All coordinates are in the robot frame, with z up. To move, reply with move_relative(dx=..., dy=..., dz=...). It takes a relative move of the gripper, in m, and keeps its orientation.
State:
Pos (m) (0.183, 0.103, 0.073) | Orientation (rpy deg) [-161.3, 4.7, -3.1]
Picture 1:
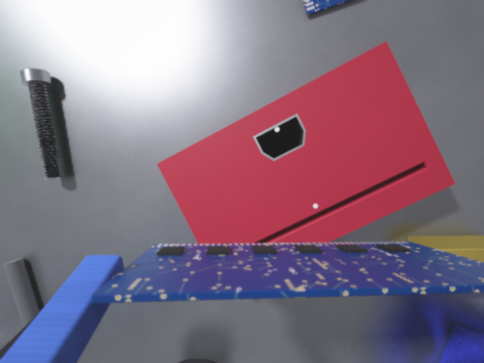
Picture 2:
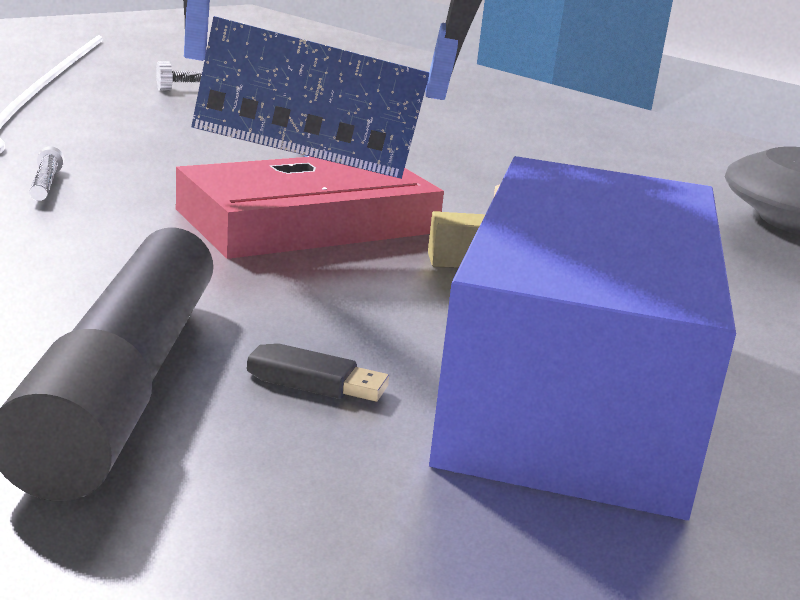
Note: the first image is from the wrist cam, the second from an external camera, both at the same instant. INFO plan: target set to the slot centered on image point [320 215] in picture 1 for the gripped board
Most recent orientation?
[-161.3, 4.7, -3.1]
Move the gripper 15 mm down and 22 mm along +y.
move_relative(dx=0.000, dy=0.022, dz=-0.015)
